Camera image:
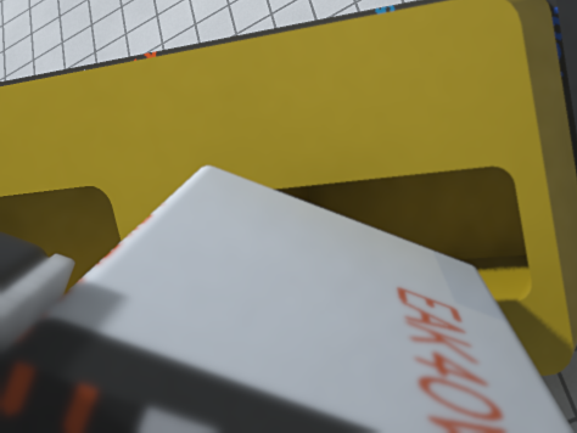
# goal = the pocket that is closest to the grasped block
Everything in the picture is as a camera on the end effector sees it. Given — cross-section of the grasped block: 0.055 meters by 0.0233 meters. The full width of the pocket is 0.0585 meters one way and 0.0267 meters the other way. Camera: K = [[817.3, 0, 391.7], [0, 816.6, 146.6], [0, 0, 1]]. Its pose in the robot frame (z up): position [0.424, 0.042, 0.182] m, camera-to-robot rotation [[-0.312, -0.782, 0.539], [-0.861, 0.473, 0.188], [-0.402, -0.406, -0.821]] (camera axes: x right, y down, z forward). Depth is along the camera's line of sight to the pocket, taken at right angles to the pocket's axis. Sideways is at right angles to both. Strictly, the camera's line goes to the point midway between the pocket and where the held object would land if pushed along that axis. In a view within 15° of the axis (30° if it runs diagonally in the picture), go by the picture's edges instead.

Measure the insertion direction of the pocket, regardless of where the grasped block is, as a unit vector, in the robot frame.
[0.55, -0.25, -0.80]
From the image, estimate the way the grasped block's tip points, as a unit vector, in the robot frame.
[0.66, 0.18, -0.73]
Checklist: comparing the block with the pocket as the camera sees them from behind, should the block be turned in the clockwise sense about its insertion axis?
No
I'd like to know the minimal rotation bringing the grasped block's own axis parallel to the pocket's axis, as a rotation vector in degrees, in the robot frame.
[-19, 7, -15]
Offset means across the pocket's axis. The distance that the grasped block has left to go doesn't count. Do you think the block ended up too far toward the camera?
No
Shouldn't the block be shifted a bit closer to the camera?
Yes
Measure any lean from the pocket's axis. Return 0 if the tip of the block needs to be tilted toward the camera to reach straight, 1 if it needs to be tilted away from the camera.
0
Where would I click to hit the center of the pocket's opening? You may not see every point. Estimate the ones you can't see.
(380, 243)
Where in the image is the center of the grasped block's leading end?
(321, 274)
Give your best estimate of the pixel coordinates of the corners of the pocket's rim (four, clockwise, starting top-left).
(243, 192), (511, 164), (534, 300), (270, 310)
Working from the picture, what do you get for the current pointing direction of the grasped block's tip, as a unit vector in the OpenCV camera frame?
[-0.06, -0.13, 0.99]
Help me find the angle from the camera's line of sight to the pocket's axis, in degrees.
30
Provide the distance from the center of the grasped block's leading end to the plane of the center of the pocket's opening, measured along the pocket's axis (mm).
17.0
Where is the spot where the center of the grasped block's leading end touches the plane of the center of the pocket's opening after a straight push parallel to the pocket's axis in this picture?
(358, 244)
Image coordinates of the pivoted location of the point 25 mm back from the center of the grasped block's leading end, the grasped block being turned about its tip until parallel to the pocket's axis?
(250, 332)
